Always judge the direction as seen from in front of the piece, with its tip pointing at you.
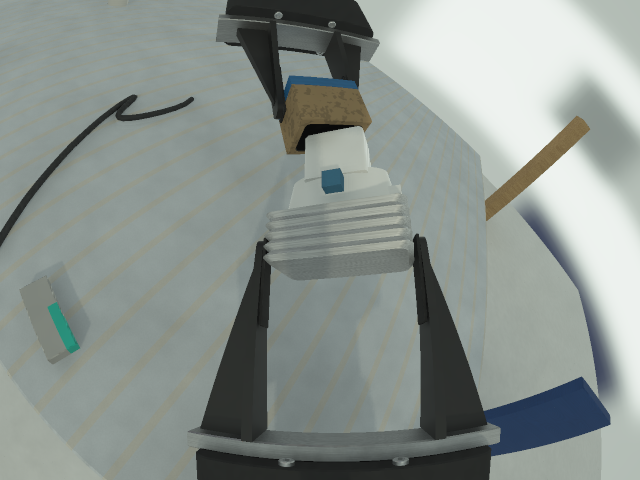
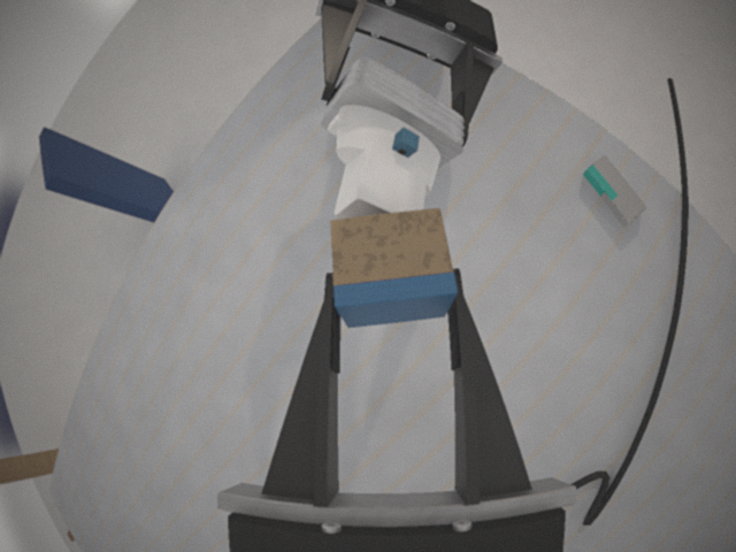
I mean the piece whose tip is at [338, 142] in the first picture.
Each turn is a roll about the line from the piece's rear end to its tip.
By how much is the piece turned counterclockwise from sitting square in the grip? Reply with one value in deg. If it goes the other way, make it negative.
-12.9

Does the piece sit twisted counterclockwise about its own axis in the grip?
no
